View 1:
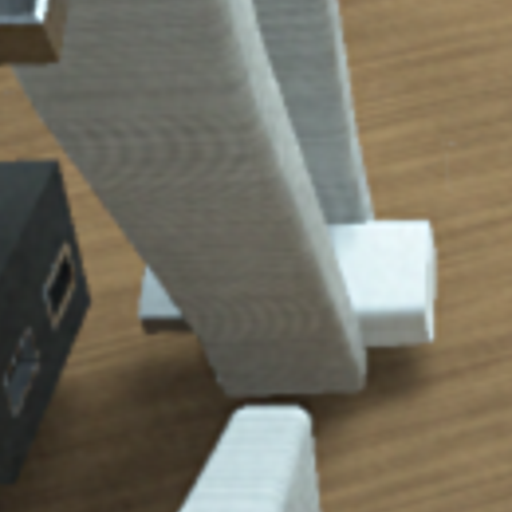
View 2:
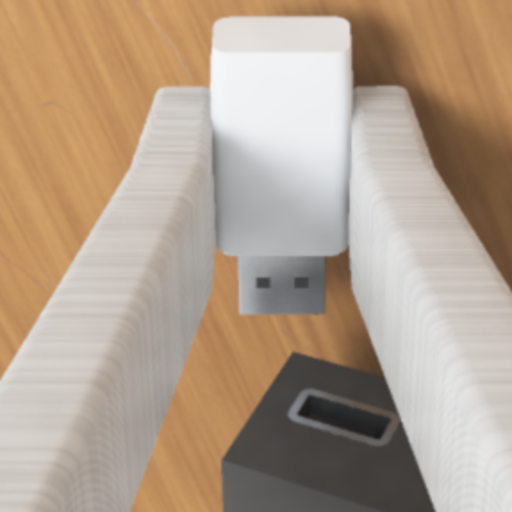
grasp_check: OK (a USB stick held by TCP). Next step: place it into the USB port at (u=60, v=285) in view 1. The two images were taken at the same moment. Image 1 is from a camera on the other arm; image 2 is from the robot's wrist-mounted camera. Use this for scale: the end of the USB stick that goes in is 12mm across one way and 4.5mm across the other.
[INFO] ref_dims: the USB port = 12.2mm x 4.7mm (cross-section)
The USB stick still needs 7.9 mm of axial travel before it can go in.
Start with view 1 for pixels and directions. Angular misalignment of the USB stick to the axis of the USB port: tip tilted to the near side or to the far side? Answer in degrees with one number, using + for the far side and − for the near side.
0
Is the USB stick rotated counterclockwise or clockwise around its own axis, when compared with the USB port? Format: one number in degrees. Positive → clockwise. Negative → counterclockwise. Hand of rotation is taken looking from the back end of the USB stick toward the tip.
-24
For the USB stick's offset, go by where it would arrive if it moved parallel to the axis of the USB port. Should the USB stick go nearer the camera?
Yes
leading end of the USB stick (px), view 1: [145, 293]
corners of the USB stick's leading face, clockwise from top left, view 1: [146, 252], [153, 270], [145, 335], [137, 317]
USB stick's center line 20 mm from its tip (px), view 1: [277, 288]
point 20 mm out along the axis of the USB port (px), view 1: [199, 279]
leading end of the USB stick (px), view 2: [282, 305]
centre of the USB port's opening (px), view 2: [343, 417]
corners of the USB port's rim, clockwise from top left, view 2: [308, 393], [392, 418], [380, 441], [295, 415]
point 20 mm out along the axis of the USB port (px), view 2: [346, 299]
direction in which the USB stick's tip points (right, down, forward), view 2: [0.02, 0.85, 0.53]
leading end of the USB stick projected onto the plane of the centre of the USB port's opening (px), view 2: [282, 349]
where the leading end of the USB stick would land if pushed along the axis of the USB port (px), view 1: [93, 295]
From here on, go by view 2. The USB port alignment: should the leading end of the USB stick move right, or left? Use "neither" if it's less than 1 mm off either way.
right
